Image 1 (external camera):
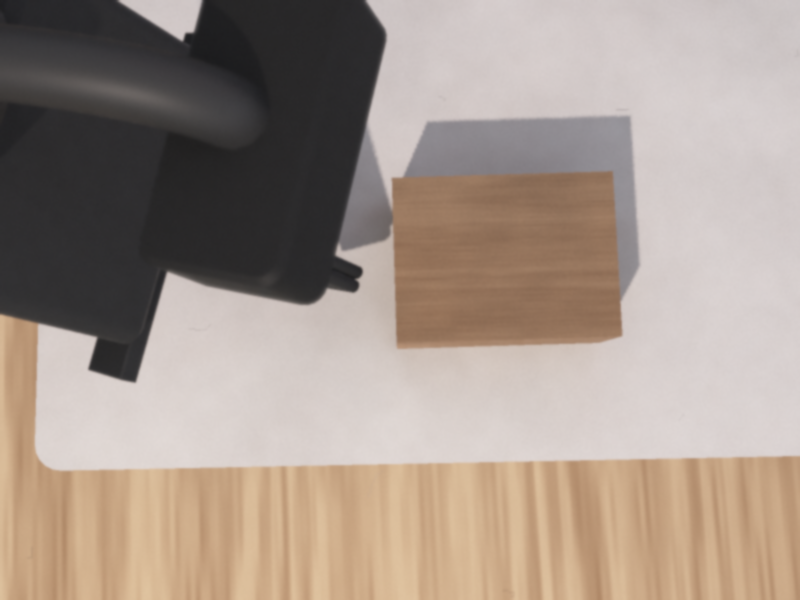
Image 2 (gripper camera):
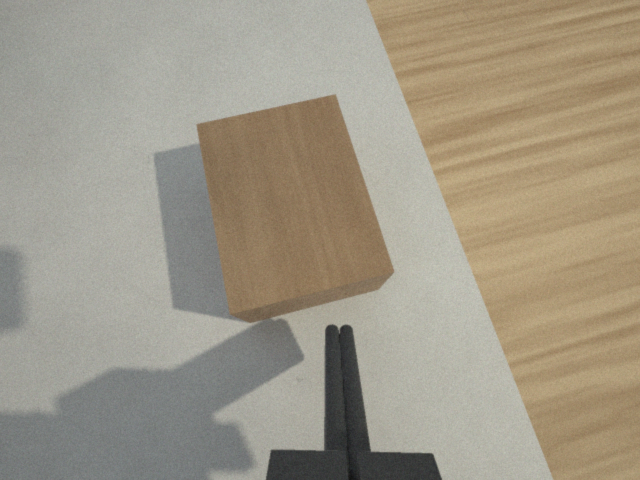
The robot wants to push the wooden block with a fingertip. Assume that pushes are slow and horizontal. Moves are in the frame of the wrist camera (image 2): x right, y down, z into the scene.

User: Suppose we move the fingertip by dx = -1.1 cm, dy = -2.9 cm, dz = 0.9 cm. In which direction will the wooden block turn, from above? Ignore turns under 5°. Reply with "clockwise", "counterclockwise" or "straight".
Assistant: straight

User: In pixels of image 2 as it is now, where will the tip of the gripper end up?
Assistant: (310, 266)

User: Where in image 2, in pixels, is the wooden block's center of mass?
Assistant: (292, 211)
